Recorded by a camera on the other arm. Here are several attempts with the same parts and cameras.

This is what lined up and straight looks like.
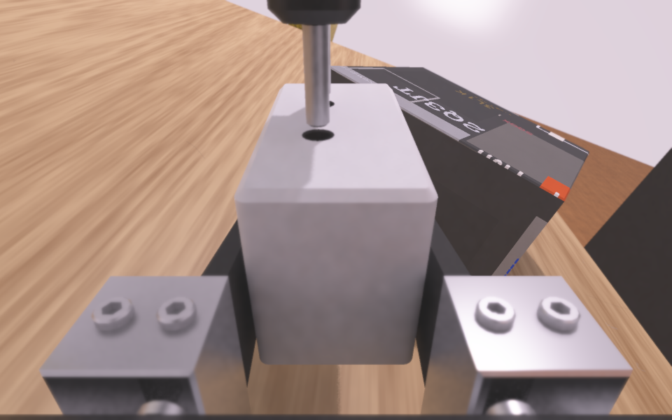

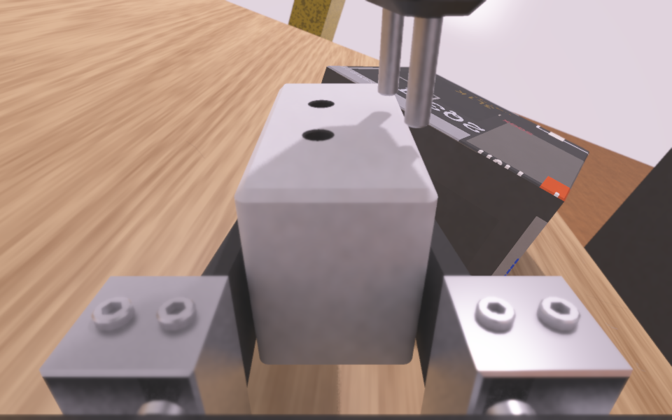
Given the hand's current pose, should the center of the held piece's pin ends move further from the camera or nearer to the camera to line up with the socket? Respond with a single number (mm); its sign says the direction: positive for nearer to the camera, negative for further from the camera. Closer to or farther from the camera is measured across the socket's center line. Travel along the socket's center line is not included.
-3.6

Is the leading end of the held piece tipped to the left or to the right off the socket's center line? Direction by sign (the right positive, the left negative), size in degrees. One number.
0

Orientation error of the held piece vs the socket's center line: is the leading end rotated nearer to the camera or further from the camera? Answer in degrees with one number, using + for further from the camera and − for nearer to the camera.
0

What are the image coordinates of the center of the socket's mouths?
(319, 117)

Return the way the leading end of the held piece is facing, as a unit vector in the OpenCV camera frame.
[0.00, 0.85, 0.53]

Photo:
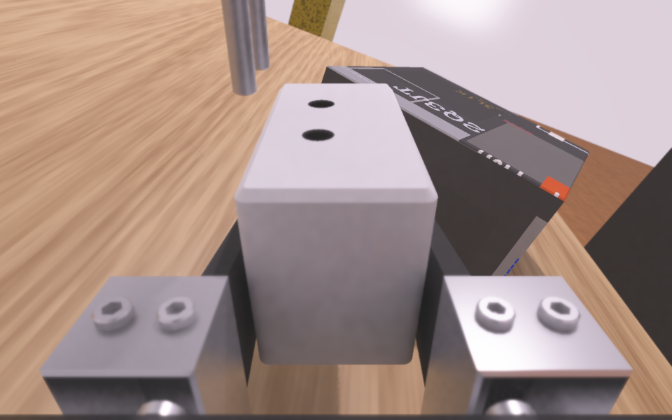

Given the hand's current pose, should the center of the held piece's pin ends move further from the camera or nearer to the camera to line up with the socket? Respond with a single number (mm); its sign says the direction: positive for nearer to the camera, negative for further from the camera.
2.8

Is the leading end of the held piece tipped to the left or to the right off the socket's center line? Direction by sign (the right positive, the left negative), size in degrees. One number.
0

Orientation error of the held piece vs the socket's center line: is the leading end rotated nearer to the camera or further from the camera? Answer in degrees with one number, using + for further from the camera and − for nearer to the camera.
0

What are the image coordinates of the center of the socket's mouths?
(319, 117)

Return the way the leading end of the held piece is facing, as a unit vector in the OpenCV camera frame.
[-0.01, 0.85, 0.53]

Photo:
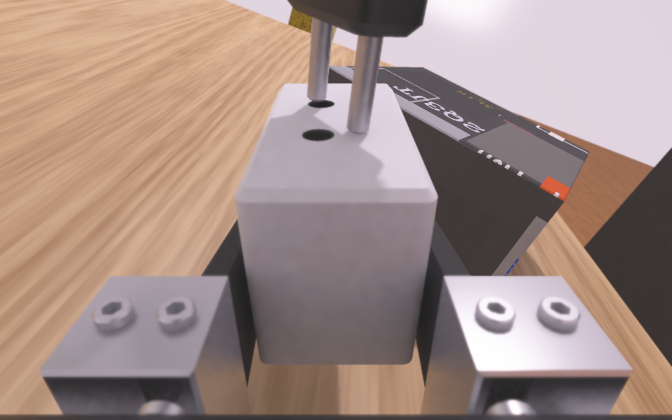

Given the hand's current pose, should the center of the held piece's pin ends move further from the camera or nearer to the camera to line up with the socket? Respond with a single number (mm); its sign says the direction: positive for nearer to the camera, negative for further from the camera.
0.2

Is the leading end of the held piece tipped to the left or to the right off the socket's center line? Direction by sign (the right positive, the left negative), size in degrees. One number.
-6

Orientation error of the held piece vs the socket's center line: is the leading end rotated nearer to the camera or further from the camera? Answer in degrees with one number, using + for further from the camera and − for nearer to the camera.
0

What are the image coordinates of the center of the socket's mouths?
(319, 117)

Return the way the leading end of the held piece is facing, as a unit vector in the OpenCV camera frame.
[-0.11, 0.84, 0.53]

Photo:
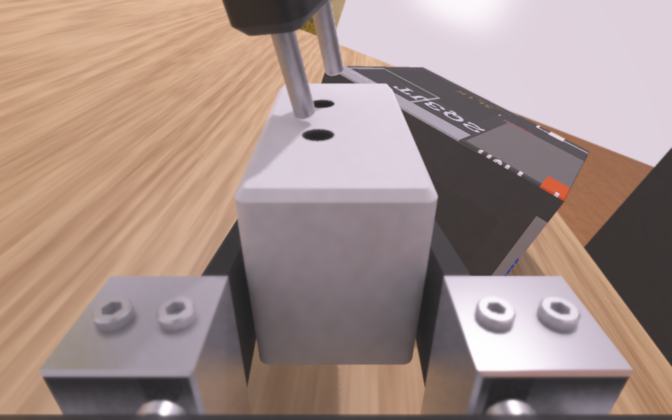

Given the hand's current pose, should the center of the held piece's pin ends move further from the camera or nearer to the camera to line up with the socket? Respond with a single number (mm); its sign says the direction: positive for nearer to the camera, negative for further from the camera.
6.5

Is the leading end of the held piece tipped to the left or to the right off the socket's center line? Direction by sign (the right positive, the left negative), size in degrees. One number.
12

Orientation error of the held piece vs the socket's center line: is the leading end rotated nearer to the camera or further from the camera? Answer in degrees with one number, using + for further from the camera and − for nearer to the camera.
9

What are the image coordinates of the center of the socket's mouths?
(319, 117)

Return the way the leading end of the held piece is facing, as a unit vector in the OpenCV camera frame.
[0.19, 0.73, 0.65]

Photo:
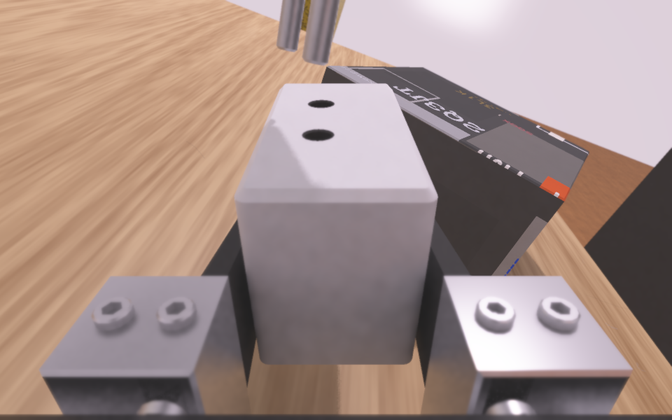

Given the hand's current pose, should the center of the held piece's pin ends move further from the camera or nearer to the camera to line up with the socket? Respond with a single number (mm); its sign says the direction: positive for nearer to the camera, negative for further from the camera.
-3.0

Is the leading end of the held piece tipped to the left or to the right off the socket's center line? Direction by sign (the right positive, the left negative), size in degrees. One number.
-12

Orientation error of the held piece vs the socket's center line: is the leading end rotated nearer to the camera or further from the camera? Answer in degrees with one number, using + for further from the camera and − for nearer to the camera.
-8

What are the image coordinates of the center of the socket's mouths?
(319, 117)

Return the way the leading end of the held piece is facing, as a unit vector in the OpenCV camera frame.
[-0.20, 0.90, 0.40]

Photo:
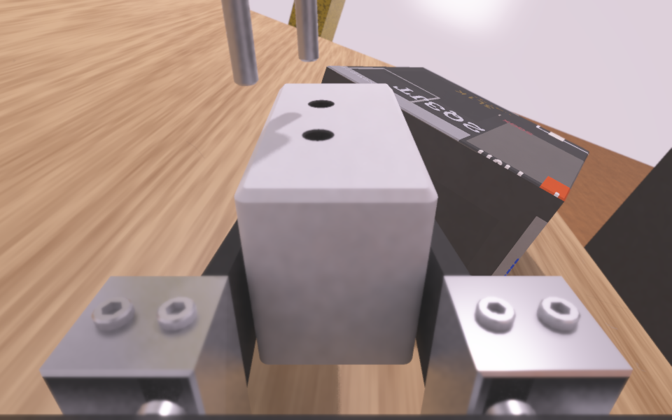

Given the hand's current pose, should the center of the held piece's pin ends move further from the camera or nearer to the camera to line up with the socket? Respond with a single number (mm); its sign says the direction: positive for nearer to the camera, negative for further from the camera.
1.1

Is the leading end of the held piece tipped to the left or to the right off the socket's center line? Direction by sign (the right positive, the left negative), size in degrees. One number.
1

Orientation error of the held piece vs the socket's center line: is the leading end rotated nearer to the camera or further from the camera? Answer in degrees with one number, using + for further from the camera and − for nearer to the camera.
2

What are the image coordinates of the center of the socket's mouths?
(319, 117)

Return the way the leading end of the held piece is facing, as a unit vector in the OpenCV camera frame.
[0.02, 0.83, 0.56]
